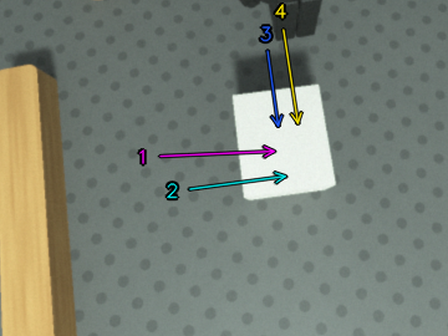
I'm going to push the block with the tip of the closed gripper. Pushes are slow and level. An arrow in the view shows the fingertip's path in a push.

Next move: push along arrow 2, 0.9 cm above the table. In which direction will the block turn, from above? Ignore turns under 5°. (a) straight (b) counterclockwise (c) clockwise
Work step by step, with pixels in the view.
The push goes from [189, 189] to [285, 176].
In the view, it goes mostly right.
The center of mass is at [281, 145].
The push's line passes below the center of mass.
Pushing right, below the center of mass, turns it counterclockwise.
Answer: b
